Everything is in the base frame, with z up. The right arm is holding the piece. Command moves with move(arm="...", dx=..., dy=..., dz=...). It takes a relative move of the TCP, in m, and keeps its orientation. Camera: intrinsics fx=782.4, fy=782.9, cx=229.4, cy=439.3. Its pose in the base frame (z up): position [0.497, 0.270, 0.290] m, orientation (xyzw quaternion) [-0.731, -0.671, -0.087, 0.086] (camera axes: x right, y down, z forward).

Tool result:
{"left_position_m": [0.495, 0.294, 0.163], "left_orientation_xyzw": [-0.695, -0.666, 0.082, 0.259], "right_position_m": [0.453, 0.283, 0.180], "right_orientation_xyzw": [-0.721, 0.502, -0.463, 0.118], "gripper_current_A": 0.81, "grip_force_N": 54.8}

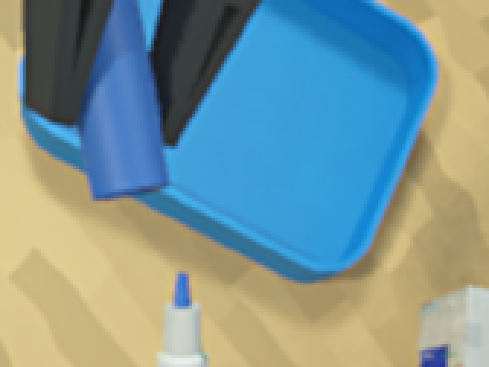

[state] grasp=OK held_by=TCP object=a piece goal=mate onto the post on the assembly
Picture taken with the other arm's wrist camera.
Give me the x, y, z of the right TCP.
[0.453, 0.283, 0.180]
